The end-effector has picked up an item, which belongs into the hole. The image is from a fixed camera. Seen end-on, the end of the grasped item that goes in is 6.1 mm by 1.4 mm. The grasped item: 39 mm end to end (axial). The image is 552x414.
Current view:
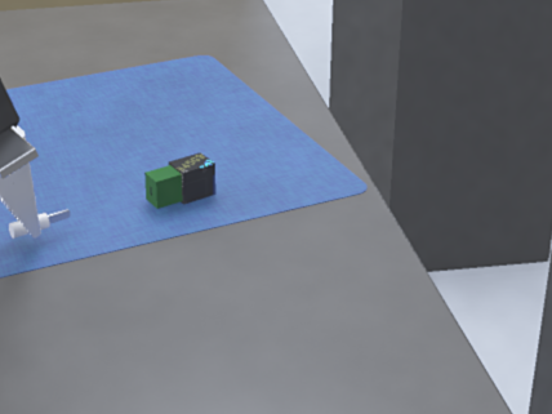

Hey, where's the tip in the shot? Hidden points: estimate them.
[69, 213]
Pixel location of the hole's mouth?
[150, 190]
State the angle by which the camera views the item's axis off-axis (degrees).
71
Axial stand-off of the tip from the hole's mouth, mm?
56 mm
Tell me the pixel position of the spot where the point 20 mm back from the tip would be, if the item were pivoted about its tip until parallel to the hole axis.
[40, 222]
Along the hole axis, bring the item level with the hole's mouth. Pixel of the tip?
[149, 189]
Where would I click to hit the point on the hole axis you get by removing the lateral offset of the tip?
[71, 215]
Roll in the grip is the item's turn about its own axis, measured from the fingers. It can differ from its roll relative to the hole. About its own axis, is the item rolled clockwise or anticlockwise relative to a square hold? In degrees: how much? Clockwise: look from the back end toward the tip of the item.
Can't tell exactly from this view: probably between 16 degrees clockwise and 46 degrees anticlockwise. I'd look again from closer, or from another side.
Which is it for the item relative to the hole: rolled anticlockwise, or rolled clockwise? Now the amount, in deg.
Can't tell exactly from this view: somewhere between 13 degrees clockwise and 48 degrees anticlockwise. I'd look again from closer, or from another side.
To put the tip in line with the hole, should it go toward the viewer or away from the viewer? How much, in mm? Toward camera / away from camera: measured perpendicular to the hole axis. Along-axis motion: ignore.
2 mm toward
